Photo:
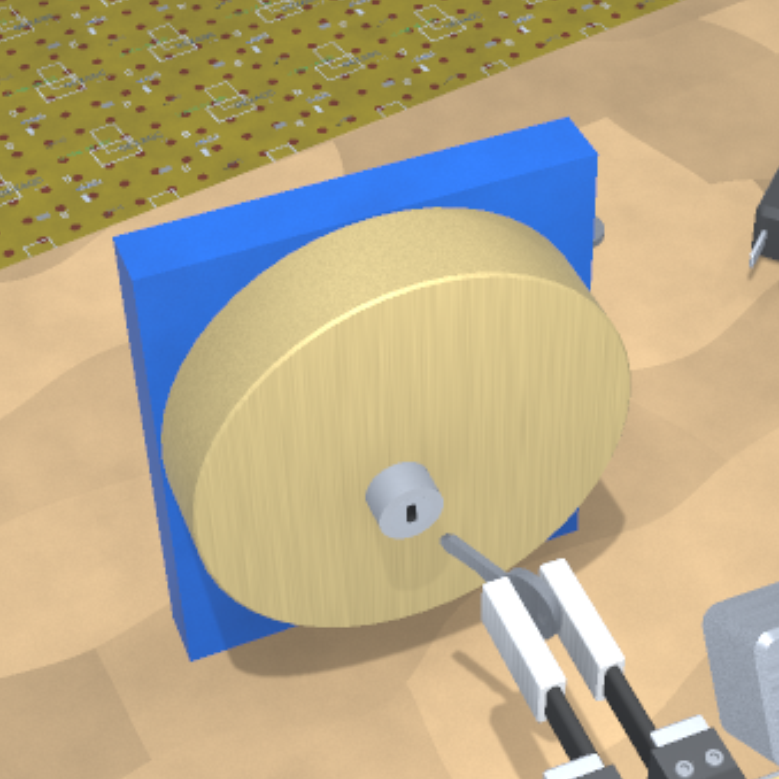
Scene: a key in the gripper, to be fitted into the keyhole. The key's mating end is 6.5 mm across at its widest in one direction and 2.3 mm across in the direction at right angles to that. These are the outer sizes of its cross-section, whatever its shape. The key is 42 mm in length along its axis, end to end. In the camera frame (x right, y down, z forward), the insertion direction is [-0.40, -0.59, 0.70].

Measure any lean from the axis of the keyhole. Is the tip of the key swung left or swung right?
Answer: It's swung left.

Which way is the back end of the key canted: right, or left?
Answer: It's canted right.

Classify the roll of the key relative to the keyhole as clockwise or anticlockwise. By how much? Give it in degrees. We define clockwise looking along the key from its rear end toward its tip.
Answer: Unclear from this view: probably between 27° clockwise and 10° anticlockwise. A closer look or another angle would help.

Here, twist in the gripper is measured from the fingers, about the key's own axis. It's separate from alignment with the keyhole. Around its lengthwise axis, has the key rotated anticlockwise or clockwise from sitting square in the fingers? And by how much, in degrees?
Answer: Can't tell exactly from this view: somewhere between 4° clockwise and 33° anticlockwise. A closer look or another angle would help.
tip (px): [442, 538]
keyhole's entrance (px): [411, 513]
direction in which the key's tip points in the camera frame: [-0.72, -0.44, 0.53]
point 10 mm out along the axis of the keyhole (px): [425, 539]

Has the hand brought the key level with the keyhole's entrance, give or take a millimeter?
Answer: no
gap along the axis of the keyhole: 12 mm
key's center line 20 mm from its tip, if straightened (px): [472, 592]
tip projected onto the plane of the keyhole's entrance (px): [425, 506]
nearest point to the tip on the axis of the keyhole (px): [429, 545]
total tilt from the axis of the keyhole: 23°
